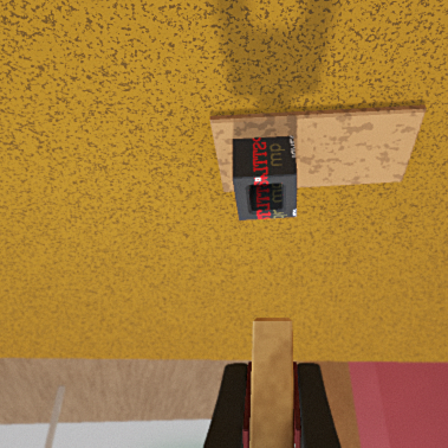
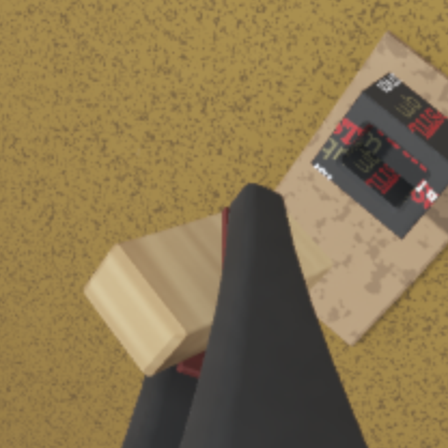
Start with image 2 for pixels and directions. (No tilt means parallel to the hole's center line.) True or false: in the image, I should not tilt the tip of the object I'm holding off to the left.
False

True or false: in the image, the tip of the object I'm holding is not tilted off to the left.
True

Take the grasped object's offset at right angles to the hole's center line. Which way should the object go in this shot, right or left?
It should go right.

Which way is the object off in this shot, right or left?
It's off to the left.

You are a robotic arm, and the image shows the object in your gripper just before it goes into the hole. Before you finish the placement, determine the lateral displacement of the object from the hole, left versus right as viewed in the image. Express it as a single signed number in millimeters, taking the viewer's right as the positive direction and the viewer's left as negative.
-0.8 mm

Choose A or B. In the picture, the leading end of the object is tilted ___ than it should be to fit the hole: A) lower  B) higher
A

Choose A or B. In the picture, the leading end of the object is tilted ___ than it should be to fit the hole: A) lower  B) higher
A
